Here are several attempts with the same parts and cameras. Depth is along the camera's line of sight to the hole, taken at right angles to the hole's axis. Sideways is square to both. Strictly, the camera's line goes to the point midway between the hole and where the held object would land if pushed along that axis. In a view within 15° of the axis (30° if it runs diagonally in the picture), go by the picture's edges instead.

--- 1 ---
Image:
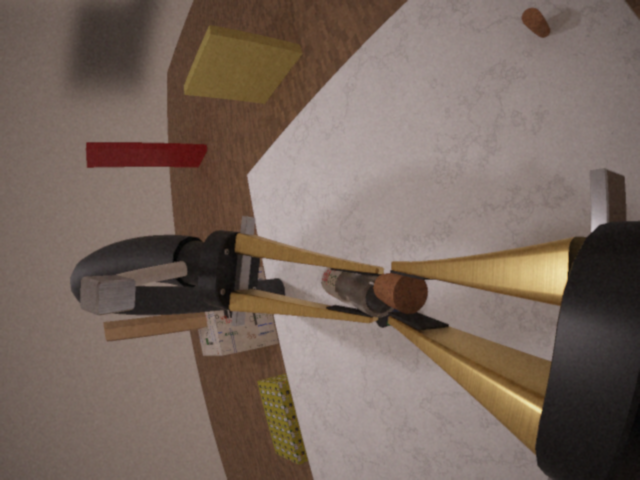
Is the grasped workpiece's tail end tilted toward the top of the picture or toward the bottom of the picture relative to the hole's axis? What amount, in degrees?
1° up
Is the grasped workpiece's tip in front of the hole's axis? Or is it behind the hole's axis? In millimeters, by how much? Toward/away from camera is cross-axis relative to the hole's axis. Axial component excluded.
6 mm in front
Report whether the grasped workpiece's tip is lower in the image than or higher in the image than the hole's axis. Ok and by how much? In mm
8 mm higher
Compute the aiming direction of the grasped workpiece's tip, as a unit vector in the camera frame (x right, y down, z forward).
[-0.25, 0.00, 0.97]

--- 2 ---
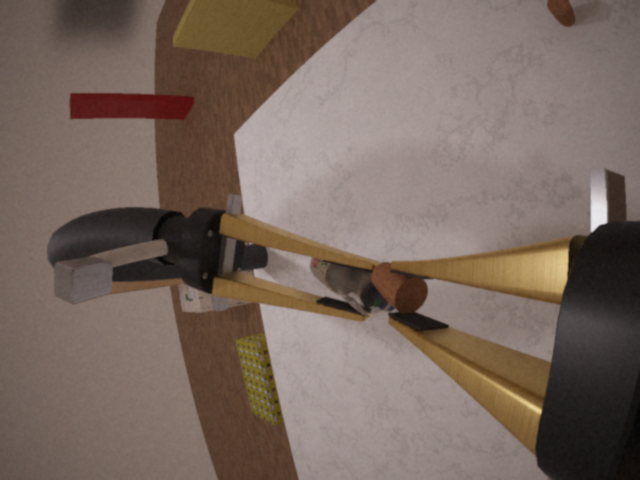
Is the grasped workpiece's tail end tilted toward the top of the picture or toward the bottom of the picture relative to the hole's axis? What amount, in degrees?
6° down
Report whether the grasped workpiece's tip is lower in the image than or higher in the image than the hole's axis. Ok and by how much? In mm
15 mm higher
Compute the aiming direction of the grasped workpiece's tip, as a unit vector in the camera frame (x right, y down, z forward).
[-0.34, -0.28, 0.90]

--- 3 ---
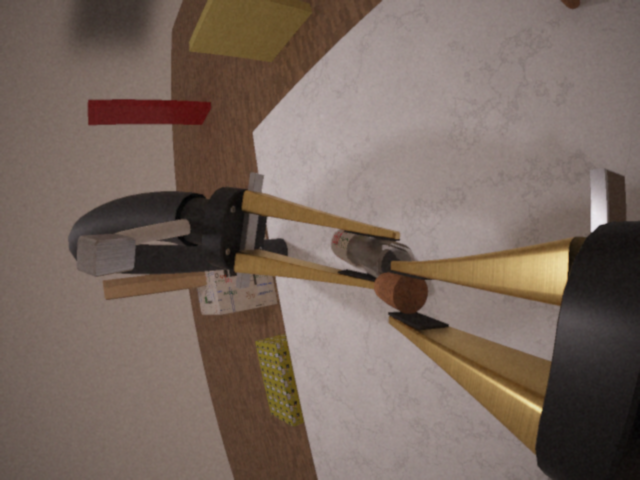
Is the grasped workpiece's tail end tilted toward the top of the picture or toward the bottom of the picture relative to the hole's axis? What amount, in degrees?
6° up
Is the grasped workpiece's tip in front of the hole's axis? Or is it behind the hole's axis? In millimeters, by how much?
1 mm in front
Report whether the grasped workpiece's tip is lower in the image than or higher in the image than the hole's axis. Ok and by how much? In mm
15 mm lower
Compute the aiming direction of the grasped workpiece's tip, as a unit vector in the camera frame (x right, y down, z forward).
[-0.25, -0.01, 0.97]

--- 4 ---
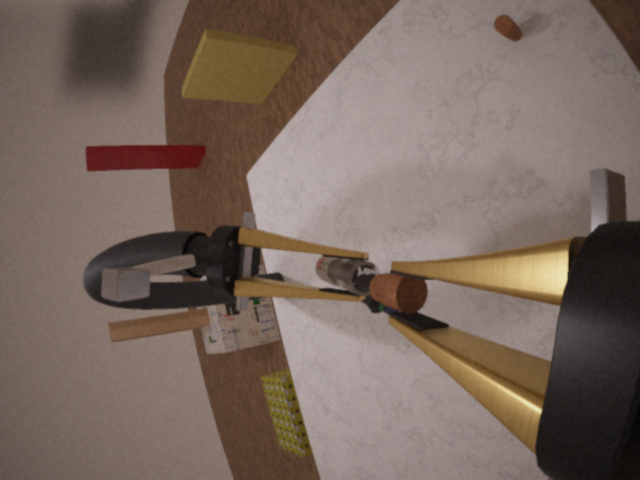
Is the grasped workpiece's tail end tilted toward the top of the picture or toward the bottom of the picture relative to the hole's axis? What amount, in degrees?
4° up
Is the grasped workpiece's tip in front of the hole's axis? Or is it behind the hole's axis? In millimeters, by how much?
10 mm in front
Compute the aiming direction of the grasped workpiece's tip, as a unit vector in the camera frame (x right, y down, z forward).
[-0.39, 0.02, 0.92]

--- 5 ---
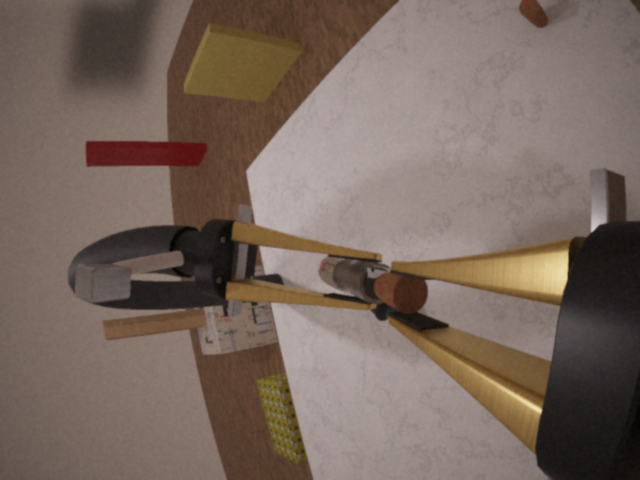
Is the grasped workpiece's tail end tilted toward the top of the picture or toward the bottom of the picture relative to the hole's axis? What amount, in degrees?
0°
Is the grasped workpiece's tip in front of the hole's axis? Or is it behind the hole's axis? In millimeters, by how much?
0 mm
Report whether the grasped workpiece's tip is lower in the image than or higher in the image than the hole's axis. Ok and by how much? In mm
0 mm
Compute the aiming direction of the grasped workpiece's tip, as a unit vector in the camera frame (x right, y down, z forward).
[-0.25, -0.01, 0.97]

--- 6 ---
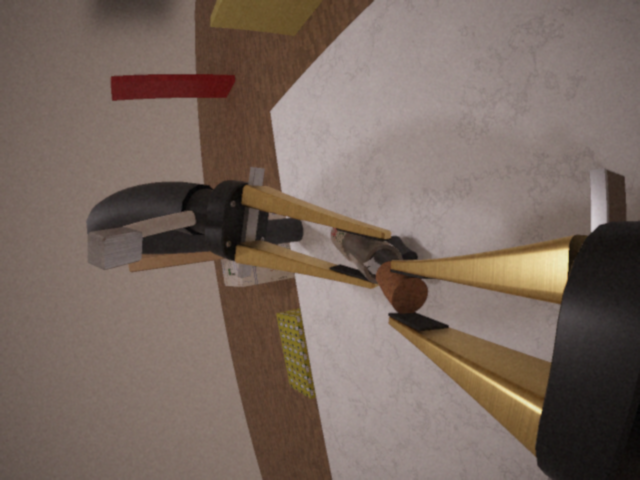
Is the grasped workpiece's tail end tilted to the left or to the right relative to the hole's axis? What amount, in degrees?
2° right
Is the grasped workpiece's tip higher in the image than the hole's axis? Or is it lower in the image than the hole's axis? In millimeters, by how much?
3 mm lower
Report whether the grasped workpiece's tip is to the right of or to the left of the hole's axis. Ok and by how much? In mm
0 mm
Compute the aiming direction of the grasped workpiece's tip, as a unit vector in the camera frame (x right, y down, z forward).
[-0.20, -0.30, 0.93]

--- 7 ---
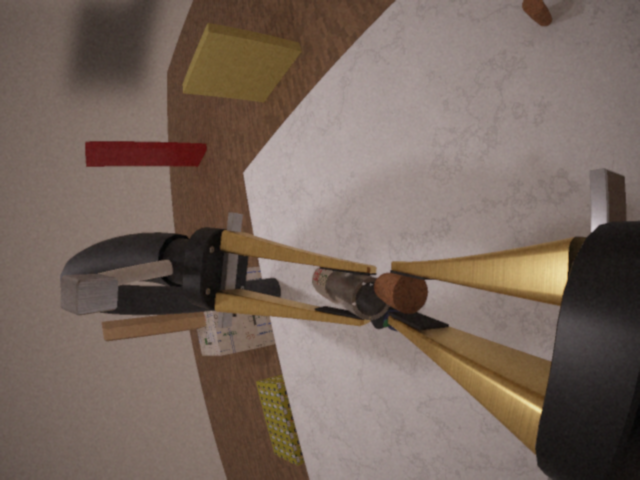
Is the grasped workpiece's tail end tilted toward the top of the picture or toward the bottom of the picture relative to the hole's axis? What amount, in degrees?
0°
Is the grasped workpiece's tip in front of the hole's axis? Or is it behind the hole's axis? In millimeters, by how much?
6 mm behind
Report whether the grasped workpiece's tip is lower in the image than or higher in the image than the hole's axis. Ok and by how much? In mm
11 mm higher
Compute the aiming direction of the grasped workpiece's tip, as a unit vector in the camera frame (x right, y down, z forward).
[-0.24, -0.01, 0.97]

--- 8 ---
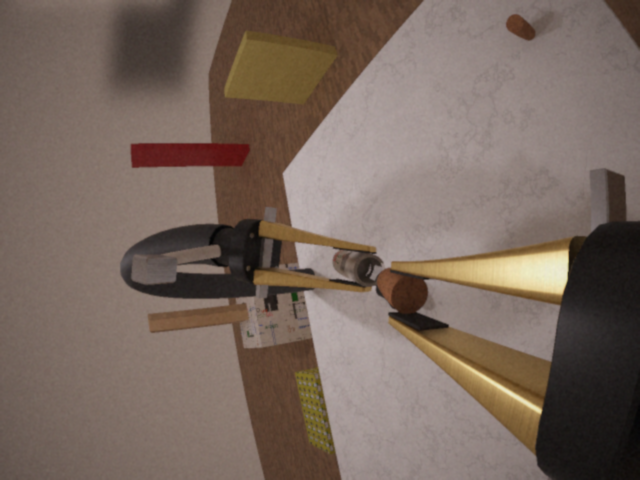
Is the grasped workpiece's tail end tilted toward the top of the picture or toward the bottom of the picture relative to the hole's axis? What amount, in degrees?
6° down
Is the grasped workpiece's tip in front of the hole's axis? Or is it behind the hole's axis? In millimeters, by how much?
5 mm in front
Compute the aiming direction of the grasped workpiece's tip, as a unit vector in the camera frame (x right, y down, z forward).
[-0.16, -0.14, 0.98]
